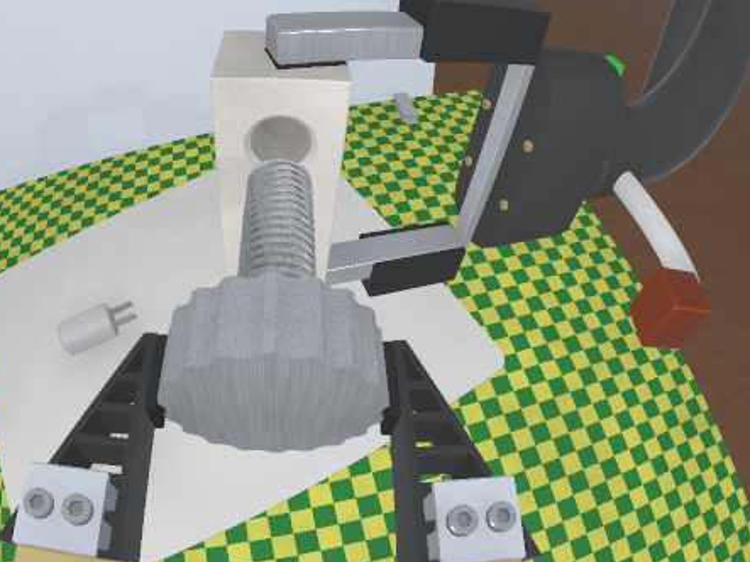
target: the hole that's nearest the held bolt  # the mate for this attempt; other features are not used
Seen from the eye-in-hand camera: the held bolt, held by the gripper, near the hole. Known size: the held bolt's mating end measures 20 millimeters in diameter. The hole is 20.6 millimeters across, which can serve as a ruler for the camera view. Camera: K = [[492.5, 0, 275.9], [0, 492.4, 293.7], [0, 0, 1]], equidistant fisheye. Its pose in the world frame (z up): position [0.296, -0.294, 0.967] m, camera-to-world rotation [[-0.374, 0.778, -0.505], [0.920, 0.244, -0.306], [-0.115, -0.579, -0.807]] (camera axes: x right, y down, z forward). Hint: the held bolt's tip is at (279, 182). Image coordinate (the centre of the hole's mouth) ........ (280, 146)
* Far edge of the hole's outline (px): (279, 170)
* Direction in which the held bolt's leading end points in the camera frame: [0.02, -0.78, 0.62]
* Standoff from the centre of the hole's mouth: 19.7 mm
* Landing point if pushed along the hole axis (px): (280, 146)
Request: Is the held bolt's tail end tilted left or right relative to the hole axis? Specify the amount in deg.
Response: 0°
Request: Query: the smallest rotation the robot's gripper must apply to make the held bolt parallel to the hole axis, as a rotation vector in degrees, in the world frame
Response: [0, 0, 0]
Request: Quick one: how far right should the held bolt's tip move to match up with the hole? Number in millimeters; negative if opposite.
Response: 0.0
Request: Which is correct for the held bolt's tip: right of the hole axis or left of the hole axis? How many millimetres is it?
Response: 0.0 mm
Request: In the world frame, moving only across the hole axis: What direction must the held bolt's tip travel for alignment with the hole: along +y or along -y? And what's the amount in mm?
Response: 0.0 mm
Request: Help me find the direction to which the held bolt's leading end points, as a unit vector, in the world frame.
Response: [-0.93, -0.36, -0.05]
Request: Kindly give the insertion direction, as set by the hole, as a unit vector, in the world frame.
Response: [-0.93, -0.36, -0.05]
